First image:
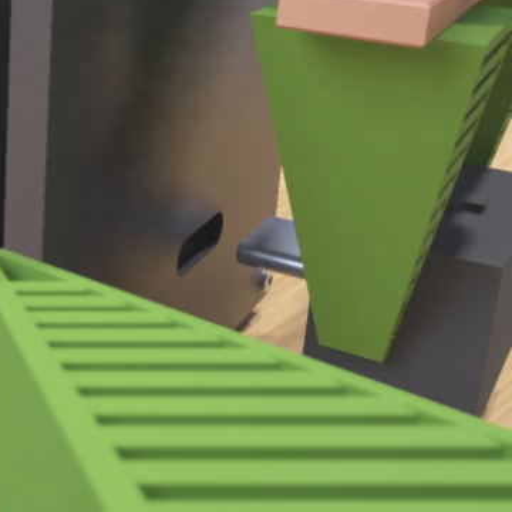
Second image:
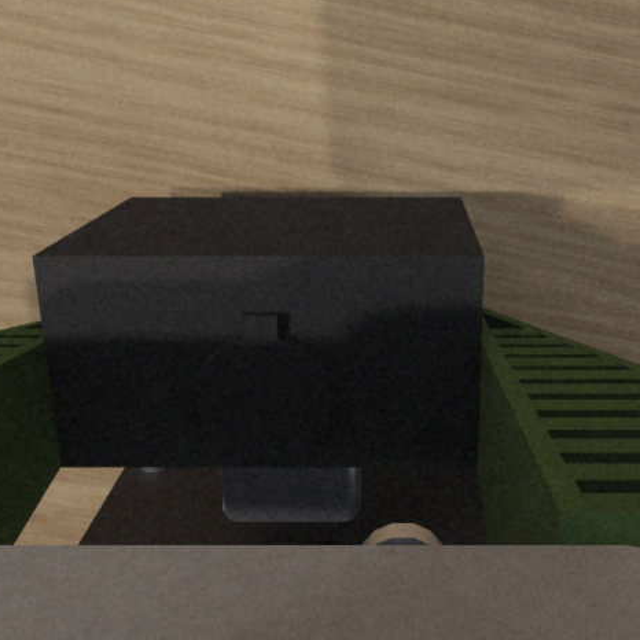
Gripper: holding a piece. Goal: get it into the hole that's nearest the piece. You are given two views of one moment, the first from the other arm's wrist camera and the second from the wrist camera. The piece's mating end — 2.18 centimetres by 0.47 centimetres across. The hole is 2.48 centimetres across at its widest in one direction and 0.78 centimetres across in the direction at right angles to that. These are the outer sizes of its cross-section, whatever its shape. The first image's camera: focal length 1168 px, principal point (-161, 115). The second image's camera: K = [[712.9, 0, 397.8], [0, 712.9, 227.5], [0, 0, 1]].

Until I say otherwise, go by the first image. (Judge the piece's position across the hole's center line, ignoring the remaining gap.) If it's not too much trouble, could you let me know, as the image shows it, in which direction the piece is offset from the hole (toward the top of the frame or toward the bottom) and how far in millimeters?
Toward the top of the frame, 3 mm

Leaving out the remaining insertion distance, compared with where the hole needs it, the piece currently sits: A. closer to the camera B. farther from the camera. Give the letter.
B

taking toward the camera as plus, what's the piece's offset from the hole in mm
-15 mm
